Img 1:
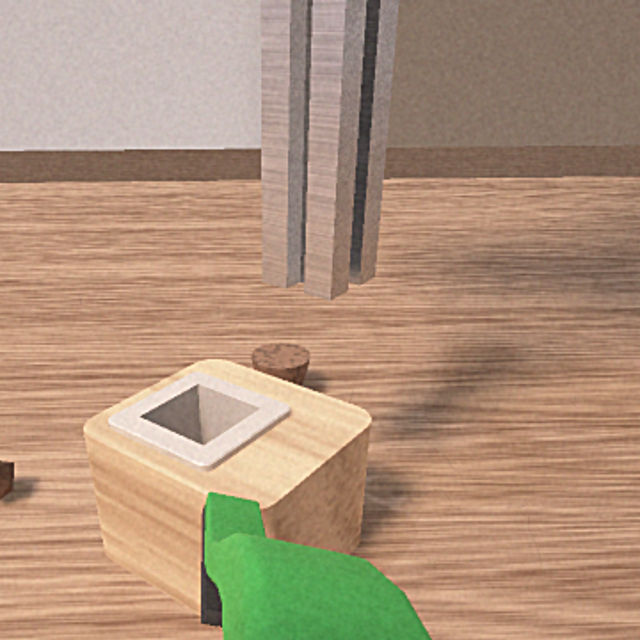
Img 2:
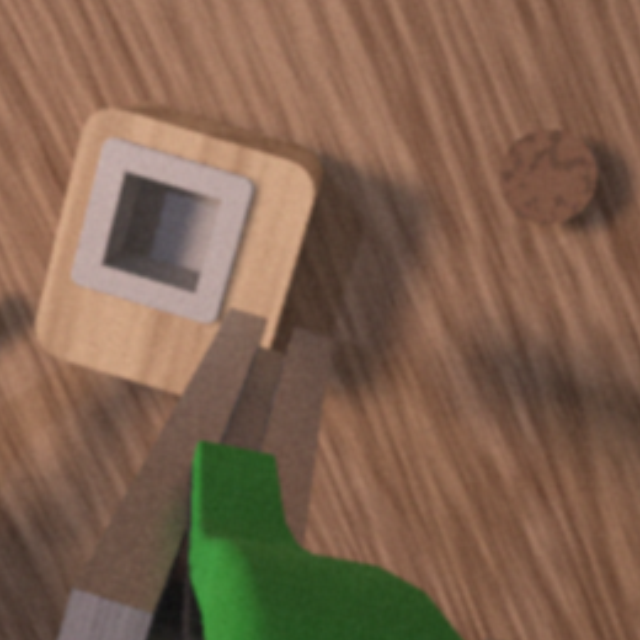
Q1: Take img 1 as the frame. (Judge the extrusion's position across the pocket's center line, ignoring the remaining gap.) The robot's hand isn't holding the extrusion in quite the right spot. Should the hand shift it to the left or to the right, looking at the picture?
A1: It should shift it to the left.
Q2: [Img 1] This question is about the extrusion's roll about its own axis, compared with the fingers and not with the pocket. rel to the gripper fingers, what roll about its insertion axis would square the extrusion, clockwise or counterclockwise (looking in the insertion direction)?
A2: counterclockwise
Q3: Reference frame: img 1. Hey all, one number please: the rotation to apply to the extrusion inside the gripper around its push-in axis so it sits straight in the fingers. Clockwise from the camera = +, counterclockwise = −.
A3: -3°
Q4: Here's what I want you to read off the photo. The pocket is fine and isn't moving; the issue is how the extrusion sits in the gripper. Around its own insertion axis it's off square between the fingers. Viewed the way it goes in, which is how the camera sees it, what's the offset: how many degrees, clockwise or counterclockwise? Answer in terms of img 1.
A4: 3 degrees clockwise
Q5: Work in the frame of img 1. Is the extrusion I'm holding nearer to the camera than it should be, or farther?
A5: It's farther than it should be.
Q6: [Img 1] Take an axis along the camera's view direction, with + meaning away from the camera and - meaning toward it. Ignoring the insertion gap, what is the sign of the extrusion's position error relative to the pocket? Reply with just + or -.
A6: +
